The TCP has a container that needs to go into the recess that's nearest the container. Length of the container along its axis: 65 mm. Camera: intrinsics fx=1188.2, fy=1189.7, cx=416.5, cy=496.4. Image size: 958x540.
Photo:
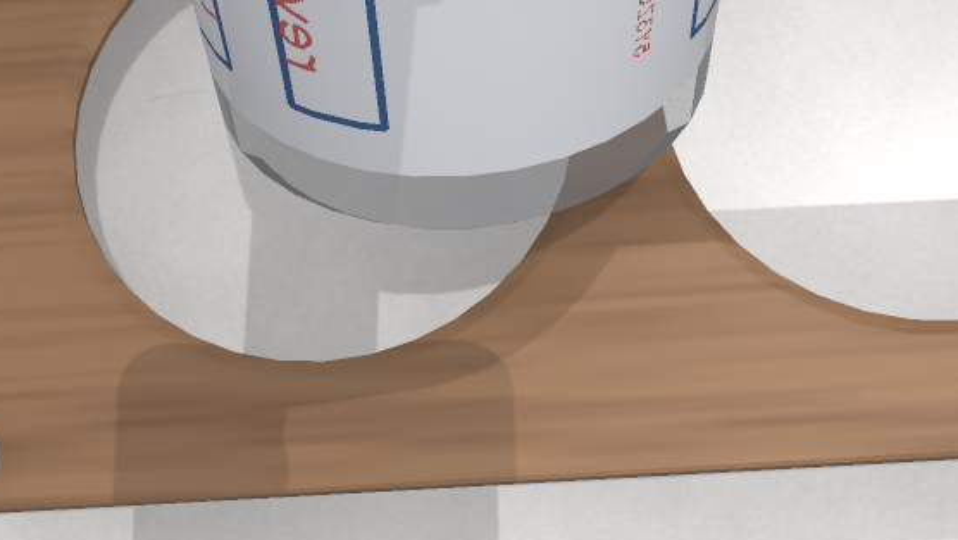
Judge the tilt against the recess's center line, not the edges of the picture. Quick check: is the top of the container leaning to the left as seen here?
No.
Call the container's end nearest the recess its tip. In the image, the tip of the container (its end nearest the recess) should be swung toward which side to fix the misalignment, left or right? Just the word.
right
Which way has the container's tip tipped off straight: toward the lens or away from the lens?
Toward the lens, by 20°.
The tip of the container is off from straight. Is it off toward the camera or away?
toward
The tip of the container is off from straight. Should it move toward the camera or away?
away
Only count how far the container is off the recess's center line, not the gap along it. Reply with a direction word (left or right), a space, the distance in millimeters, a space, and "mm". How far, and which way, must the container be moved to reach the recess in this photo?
left 15.8 mm
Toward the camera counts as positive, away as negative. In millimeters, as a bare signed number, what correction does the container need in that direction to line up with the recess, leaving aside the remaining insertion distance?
-4.3
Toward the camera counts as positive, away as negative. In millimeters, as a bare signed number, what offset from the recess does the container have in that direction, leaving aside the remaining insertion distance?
4.3
